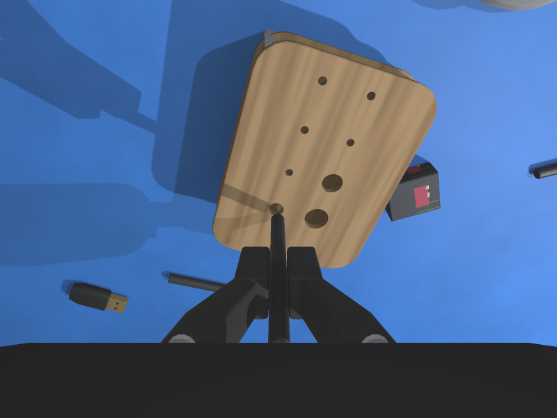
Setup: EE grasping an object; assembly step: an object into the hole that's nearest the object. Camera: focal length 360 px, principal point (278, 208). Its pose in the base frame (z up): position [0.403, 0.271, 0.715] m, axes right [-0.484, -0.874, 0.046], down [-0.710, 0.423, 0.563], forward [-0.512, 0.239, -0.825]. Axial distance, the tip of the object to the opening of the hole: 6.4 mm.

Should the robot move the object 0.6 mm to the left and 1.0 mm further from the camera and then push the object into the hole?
Not yet. That move goes the wrong way. Tilt the object's rear end 8.4° further from the camera, pivoting on its leading end. Shift the object 0.6 mm to the left and 1.0 mm nearer to the camera. Then guide it straight in.
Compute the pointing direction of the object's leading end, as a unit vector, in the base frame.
[-0.14, 0.04, -0.99]
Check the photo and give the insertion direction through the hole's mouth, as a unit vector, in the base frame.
[0.00, 0.00, -1.00]
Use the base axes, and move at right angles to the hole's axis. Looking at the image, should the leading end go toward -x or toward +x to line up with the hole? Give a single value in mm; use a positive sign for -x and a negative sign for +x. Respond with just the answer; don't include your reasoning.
-1.1
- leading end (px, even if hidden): (277, 219)
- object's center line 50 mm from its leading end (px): (278, 288)
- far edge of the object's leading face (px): (277, 224)
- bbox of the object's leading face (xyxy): [272, 214, 283, 224]
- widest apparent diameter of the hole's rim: 14 px
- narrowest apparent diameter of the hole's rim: 12 px
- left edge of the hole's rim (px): (268, 210)
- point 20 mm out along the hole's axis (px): (277, 236)
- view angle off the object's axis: 27.6°
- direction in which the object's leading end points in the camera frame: [-0.01, -0.44, 0.90]
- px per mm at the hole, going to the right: 2.1
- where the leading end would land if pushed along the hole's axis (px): (277, 211)
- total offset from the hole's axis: 1.1 mm
